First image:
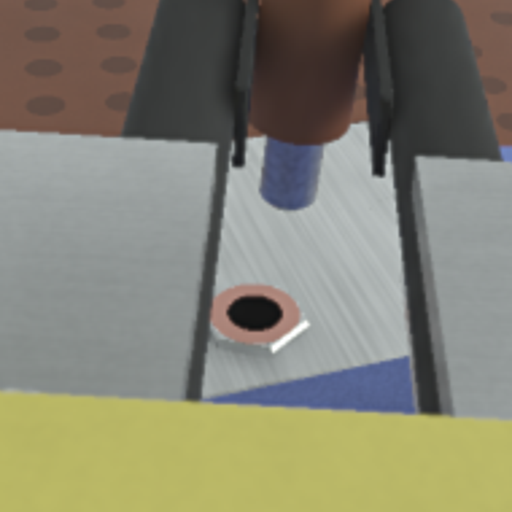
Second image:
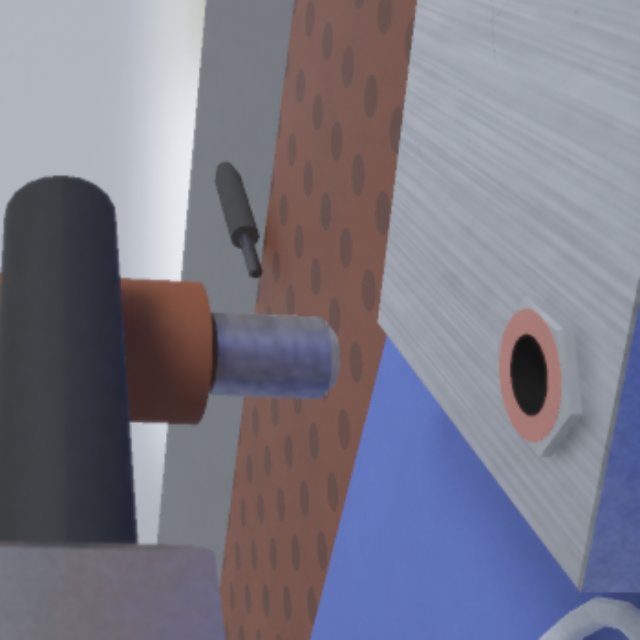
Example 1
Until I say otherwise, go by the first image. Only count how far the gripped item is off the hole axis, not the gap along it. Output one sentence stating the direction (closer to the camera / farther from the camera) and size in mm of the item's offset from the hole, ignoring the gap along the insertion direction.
The item is 1.1 mm closer to the camera.

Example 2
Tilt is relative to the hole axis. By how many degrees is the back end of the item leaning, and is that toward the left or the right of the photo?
3°, toward the right.

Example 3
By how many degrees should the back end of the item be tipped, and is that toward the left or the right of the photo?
3°, toward the left.

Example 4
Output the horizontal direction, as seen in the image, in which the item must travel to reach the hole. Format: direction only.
left

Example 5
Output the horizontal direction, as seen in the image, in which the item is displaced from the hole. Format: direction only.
right
